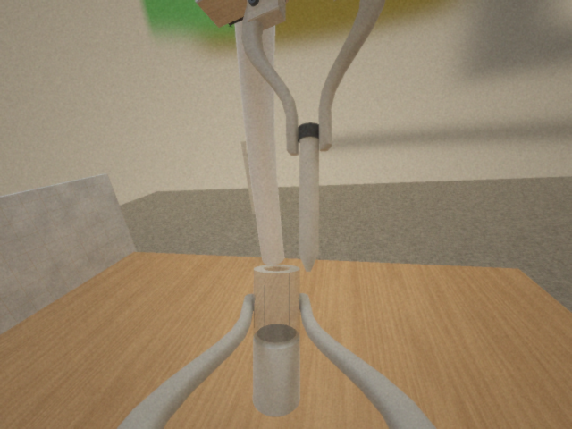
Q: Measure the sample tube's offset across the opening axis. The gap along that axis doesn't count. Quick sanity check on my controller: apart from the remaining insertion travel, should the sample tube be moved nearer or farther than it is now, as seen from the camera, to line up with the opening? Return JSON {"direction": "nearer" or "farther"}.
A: {"direction": "farther"}

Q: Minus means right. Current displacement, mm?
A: -14.5 mm

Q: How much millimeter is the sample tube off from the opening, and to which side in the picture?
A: 14.5 mm to the right

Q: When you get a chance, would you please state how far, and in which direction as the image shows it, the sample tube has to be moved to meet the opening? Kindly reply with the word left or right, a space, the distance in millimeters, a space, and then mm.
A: left 14.5 mm
